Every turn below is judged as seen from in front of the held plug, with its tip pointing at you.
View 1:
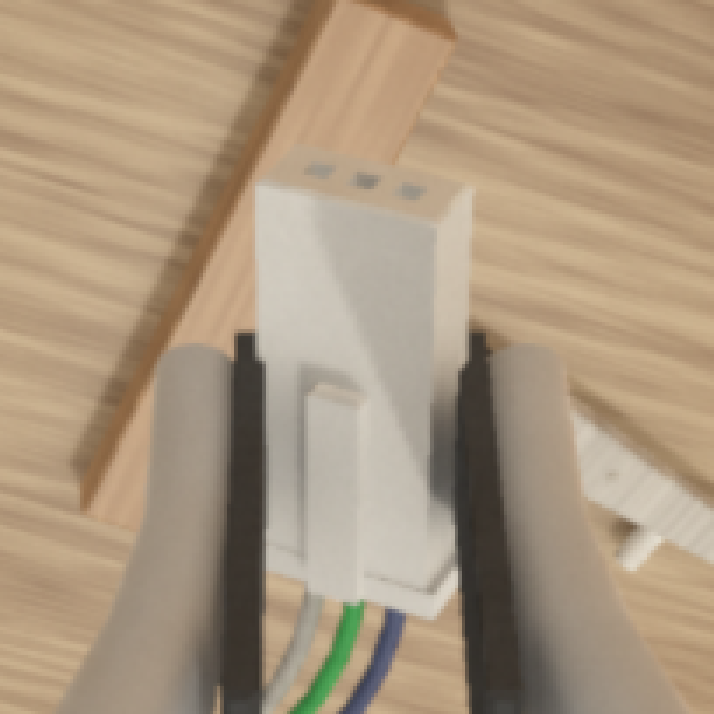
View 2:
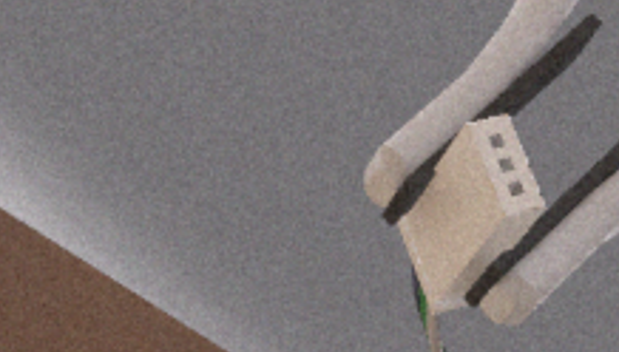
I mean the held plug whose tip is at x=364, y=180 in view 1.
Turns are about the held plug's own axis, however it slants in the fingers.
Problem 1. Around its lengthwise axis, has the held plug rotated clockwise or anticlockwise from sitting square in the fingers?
Clockwise
